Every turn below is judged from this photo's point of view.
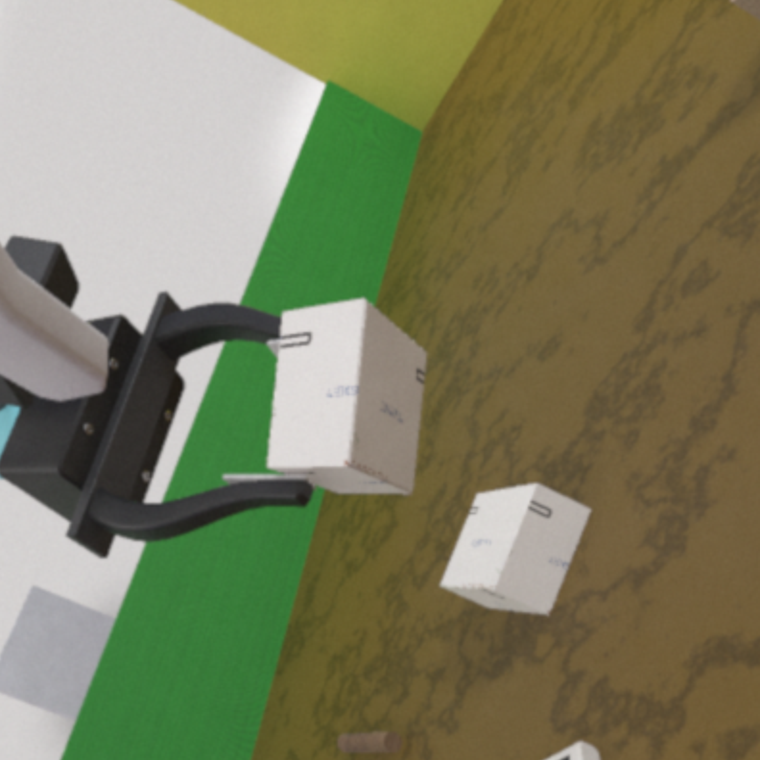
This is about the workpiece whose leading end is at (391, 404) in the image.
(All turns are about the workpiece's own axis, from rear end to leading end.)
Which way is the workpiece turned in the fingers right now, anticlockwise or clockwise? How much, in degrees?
18.9° anticlockwise
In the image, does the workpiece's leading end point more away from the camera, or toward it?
Toward
